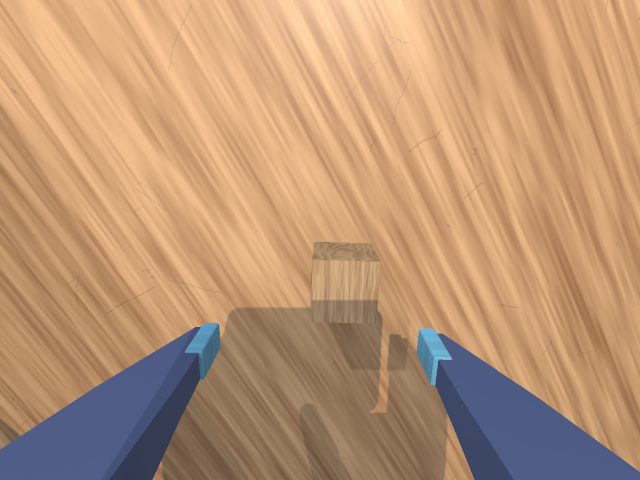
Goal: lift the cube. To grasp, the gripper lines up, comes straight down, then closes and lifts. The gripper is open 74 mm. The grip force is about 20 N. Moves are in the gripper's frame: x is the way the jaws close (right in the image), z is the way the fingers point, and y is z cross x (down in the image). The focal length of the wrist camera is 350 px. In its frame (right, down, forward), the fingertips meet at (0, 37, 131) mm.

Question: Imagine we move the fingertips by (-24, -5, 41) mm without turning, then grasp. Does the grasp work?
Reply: No

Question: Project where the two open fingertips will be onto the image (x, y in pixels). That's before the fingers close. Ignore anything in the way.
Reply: (194, 280) and (346, 284)

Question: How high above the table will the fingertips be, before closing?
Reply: 7 mm
